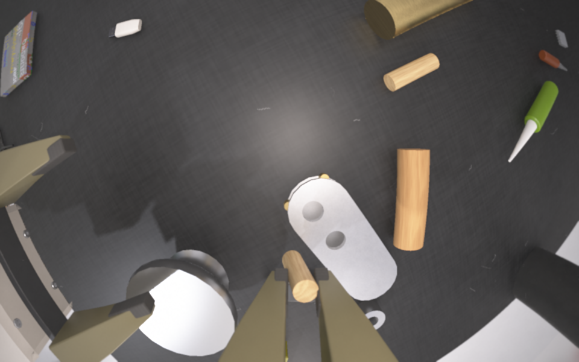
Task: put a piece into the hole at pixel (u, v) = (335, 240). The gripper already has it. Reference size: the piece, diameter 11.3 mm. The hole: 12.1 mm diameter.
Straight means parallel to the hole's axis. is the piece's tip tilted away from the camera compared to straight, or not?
yes

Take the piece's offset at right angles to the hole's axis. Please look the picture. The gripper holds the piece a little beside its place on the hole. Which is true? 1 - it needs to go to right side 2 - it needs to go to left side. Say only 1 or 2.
1

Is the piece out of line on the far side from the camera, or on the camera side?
On the far side from the camera, 2 mm.

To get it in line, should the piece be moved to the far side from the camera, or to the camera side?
To the camera side, 2 mm.

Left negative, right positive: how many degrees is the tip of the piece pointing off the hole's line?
-6.6°

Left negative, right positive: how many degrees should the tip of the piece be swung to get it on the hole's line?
6.6°
